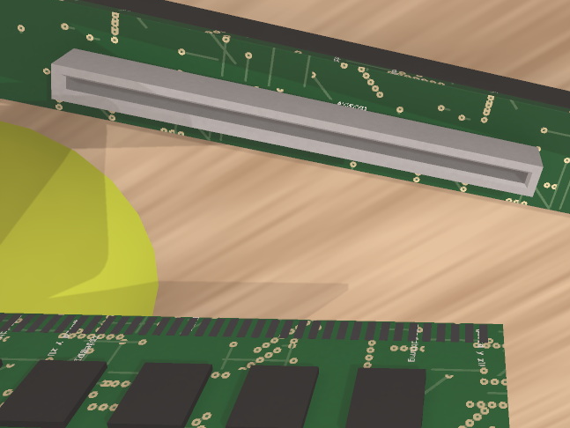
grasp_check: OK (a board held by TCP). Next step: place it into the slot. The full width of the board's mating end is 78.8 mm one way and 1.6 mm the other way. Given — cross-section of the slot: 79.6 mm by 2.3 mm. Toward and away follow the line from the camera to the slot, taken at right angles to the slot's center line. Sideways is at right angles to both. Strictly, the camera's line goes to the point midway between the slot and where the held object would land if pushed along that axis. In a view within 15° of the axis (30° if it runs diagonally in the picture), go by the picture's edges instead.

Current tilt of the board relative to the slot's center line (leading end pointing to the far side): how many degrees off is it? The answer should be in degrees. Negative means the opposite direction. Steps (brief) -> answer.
If it were straight, the board would be seen about 47° from end-on
It's seen about 45° from end-on
Its back end leans 47 - 45 = 2° to the near side, so its leading end points to the far side
Final answer: 2

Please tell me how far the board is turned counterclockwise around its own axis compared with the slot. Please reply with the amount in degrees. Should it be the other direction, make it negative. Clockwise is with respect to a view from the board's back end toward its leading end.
14

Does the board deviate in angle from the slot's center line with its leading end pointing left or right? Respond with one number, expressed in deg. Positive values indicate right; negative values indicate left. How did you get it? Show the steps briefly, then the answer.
Leading end at (232,321)
10 mm back along its center line: (206,374)
If it were straight, that would be at (209,378)
The difference has a component of 4.7 px left
At about 7.75 px/mm, that's 4.7 / 7.75 = 0.6 mm
Its back end leans asin(0.6 / 10) = 3° that way, so its leading end points right
Final answer: 3

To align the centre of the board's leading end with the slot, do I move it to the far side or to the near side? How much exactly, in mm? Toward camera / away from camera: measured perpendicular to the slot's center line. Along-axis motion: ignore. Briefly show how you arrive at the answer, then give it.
Leading end at (232,321), slot at (304,133)
Gap along the axis ≈ 25.4 mm
Pushed straight in, it lands at (275,217)
Its miss has a component of 88.5 px to the far side
Scale that way ≈ 4.75 px/mm
Offset = 88.5 / 4.75 = 18.6 mm
Final answer: near side, 18.6 mm
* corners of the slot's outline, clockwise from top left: (71,79), (522,173), (519,184), (71,91)
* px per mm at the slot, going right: 5.9
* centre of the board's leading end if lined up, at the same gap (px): (267,224)
